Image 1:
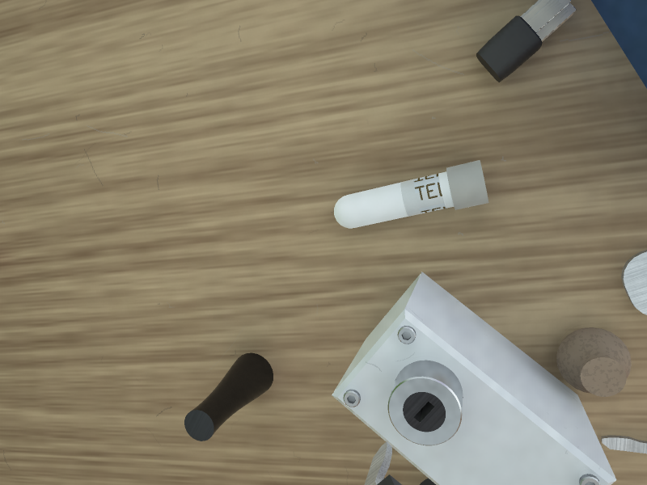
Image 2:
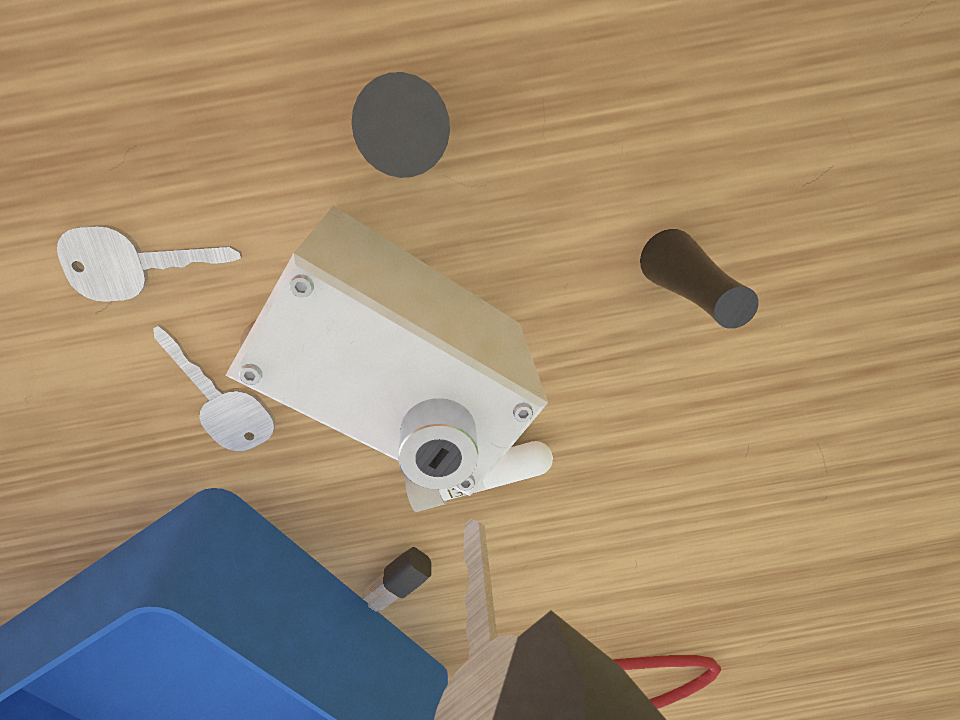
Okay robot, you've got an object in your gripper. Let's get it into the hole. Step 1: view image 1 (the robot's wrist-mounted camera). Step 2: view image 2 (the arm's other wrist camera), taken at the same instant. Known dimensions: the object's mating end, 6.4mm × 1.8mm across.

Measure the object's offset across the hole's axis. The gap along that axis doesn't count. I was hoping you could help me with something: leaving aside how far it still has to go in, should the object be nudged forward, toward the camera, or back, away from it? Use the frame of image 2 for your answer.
forward
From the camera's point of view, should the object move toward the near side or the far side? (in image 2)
Toward the near side.
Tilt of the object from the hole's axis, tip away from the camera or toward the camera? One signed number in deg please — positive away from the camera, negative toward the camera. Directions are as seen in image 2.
1
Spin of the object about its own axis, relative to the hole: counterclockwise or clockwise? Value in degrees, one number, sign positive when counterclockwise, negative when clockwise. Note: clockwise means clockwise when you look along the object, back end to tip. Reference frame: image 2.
-6
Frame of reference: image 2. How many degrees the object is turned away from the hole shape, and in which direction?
6° clockwise
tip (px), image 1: x=386, y=446
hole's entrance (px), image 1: x=424, y=411
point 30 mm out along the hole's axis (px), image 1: x=412, y=469
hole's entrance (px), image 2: x=438, y=458
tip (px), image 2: x=471, y=523
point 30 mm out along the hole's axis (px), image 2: x=439, y=541
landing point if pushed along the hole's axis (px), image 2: x=466, y=460
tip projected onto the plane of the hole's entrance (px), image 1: x=399, y=404
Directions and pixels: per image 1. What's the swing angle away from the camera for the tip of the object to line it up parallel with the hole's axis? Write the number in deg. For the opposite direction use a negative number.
1
